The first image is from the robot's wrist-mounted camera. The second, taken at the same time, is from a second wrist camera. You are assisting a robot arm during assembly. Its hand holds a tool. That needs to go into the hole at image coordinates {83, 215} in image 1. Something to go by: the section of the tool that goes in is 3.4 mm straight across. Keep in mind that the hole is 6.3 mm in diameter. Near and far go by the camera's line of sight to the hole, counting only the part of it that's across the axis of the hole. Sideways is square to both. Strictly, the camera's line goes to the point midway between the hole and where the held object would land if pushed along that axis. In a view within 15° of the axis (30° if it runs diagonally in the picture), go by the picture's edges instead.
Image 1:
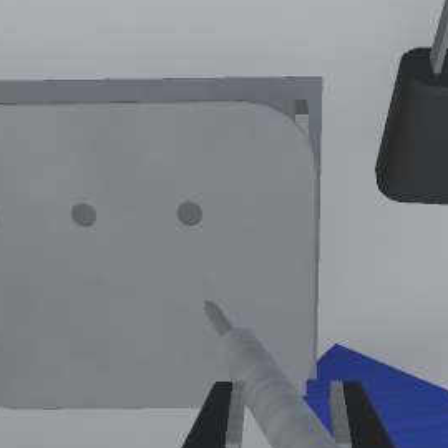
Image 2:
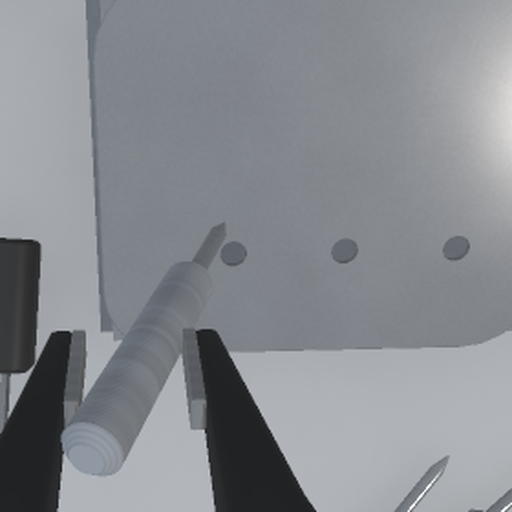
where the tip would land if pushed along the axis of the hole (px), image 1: (212, 264)
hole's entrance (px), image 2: (344, 251)
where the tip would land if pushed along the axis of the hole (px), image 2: (214, 196)
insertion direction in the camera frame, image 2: [0.00, -0.39, 0.92]
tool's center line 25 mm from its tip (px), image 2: (190, 281)
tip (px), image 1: (205, 301)
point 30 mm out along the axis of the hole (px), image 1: (47, 270)
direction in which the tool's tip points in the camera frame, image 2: [0.35, -0.47, 0.81]
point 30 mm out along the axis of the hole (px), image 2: (385, 305)
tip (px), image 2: (224, 223)
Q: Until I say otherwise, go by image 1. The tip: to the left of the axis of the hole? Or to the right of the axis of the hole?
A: right
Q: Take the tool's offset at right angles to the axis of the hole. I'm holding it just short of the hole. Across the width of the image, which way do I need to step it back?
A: To the left.
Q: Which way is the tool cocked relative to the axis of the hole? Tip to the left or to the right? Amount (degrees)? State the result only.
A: 15 degrees left
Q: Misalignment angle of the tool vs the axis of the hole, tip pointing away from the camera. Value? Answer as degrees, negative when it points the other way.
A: +15
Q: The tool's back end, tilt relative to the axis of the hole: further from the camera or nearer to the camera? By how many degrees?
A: 15 degrees nearer
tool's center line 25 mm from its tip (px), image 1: (236, 346)
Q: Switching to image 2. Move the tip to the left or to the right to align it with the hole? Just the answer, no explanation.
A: right
